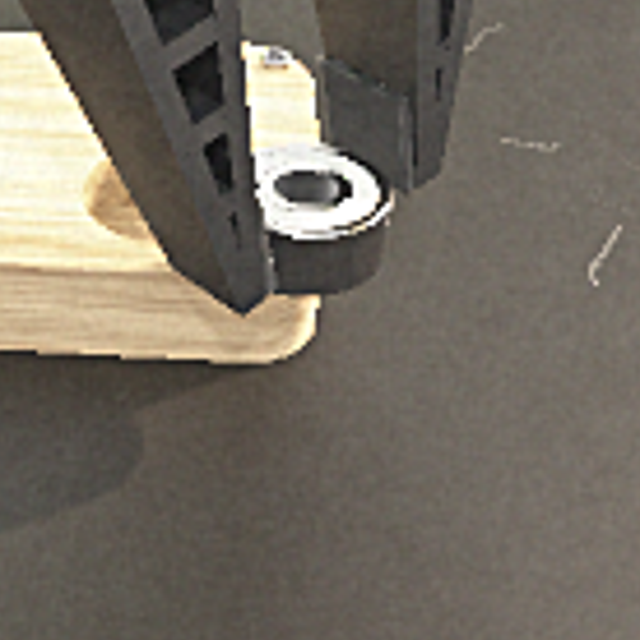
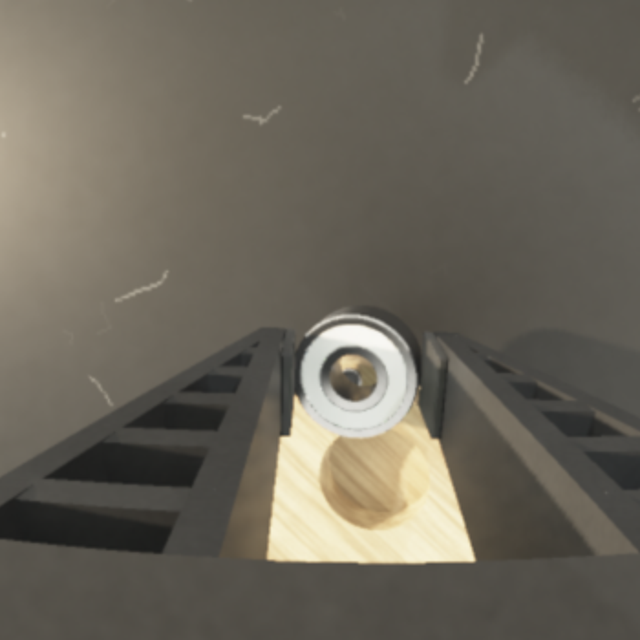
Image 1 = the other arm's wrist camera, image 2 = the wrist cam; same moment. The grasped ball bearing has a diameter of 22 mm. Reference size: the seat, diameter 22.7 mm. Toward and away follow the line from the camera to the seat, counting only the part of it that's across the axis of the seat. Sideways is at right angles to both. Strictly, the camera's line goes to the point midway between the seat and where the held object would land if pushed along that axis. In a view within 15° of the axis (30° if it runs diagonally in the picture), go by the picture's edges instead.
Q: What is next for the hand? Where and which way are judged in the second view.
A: Swing the grasped ball bearing's back end 4 degrees nearer to the camera, pivoting on its leading end. Move the grasped ball bearing 13.1 mm to the right and 20.9 mm further from the camera. Then guide it straight in.
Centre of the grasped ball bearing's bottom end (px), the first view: (299, 248)
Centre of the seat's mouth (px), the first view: (161, 195)
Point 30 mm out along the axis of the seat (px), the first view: (181, 3)
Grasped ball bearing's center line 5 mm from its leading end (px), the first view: (302, 216)
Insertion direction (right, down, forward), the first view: [-0.03, 0.69, 0.73]
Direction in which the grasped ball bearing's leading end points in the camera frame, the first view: [0.01, 0.73, 0.69]
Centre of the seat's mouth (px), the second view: (373, 479)
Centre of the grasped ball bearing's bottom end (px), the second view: (363, 364)
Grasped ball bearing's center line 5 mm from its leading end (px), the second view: (358, 371)
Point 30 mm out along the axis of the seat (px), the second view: (341, 548)
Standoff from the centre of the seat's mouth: 5.1 mm
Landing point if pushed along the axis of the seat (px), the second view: (368, 358)
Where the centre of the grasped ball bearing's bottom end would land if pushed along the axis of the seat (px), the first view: (293, 278)
